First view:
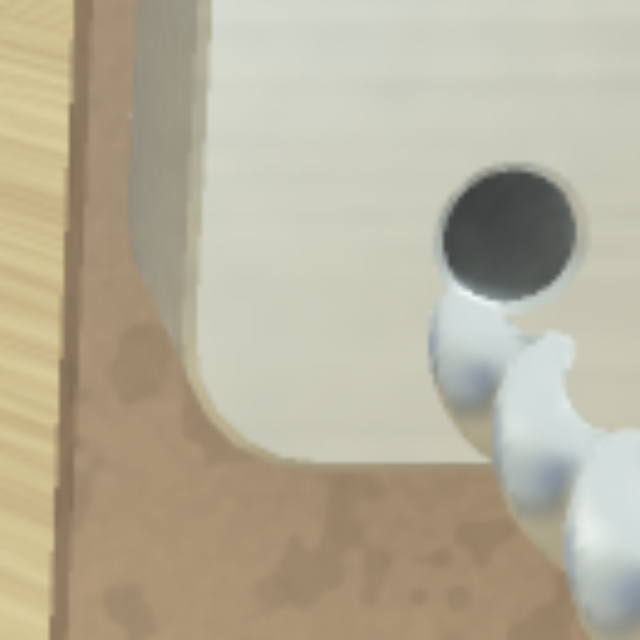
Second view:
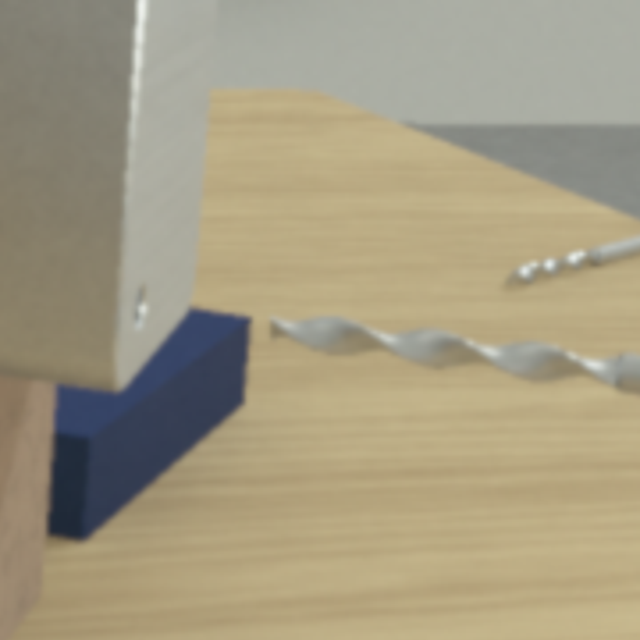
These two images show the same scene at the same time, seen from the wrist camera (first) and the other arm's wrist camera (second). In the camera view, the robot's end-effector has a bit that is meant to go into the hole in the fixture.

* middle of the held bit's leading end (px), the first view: (485, 342)
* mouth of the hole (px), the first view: (511, 239)
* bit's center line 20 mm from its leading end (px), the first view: (615, 529)
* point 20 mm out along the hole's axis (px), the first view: (632, 393)
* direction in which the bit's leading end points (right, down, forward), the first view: [0.00, -0.41, 0.91]
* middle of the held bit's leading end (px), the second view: (271, 327)
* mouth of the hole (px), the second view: (140, 306)
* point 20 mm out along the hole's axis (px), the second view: (315, 329)
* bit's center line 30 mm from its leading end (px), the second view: (549, 363)
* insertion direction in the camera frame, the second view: [-0.96, -0.11, 0.25]
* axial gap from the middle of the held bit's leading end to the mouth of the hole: 15.6 mm
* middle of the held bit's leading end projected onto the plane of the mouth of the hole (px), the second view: (134, 310)
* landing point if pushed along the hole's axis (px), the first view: (404, 226)

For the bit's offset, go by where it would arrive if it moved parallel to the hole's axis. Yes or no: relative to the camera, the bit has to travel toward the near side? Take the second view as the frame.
No

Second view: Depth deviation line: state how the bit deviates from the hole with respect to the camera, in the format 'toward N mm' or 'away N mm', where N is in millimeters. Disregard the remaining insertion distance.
toward 3.7 mm

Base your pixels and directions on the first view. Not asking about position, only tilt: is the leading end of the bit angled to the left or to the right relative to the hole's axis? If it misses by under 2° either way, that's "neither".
neither
